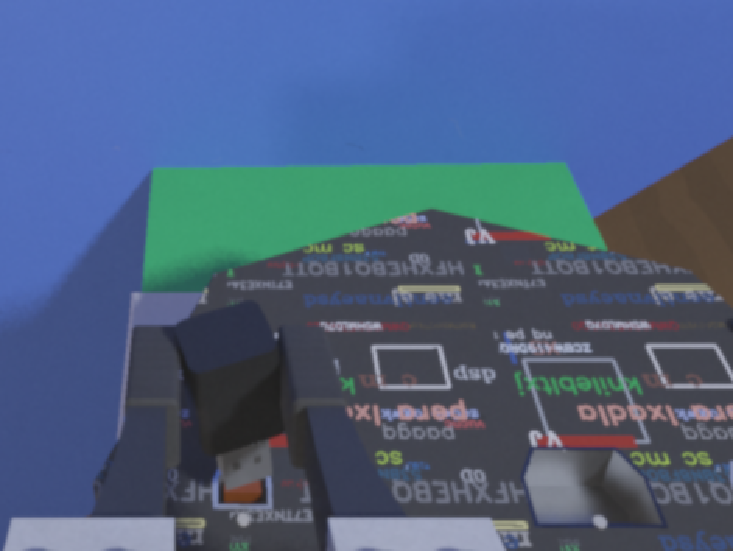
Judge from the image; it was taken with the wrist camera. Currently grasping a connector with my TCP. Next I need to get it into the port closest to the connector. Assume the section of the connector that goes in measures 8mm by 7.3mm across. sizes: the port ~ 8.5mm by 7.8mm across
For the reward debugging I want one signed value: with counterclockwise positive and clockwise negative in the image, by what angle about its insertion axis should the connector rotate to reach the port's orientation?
-17.6°
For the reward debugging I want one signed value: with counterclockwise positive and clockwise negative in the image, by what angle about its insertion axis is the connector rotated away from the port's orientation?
17.6°
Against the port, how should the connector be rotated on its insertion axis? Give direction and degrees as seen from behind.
Clockwise 17.6°
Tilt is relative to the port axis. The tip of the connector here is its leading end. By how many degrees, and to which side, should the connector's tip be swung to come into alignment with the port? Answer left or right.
4.5 degrees, left
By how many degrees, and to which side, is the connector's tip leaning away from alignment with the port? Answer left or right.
4.5 degrees, right
